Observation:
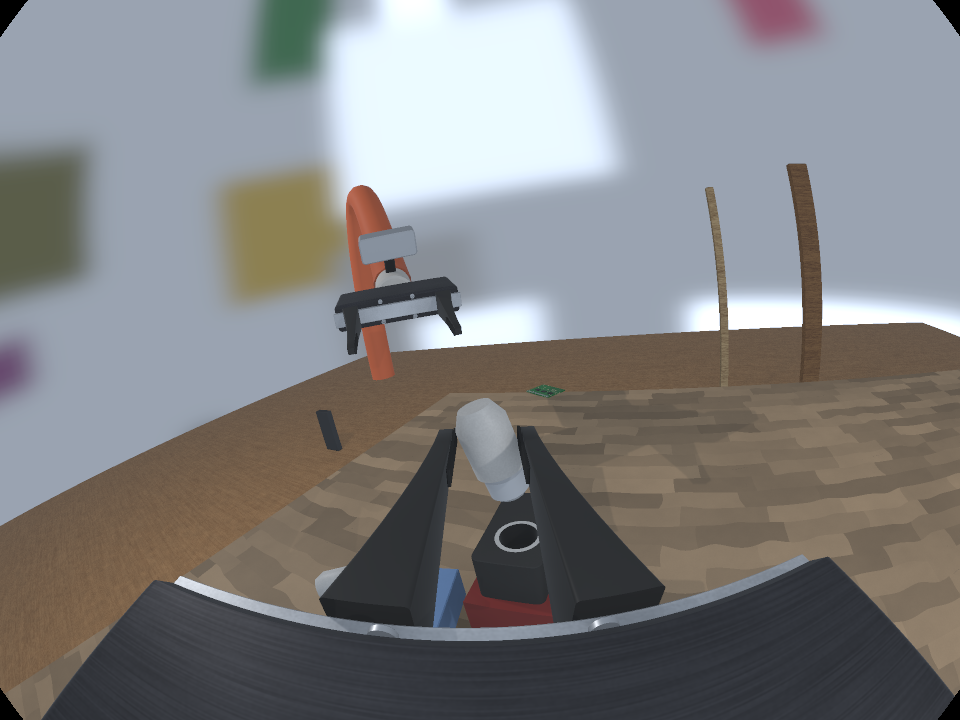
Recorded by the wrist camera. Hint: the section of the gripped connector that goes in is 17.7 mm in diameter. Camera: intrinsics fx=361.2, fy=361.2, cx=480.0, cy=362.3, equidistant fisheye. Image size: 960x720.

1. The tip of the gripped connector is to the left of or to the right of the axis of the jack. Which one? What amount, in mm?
0 mm

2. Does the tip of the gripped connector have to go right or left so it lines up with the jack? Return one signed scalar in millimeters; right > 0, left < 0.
0

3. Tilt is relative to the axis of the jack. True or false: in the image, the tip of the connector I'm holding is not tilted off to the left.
True

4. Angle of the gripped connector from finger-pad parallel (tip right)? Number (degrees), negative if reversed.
20.1
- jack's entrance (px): (518, 535)
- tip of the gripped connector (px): (512, 492)
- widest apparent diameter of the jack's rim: 39 px
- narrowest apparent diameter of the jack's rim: 25 px
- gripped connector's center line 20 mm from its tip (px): (495, 455)
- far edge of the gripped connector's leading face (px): (511, 484)
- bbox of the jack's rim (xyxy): [498, 523, 537, 549]
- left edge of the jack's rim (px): (498, 538)
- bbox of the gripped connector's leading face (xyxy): [498, 483, 525, 501]
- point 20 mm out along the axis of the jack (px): (513, 502)
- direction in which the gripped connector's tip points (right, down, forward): [0.38, 0.90, 0.21]
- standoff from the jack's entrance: 26 mm
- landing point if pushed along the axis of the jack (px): (518, 536)
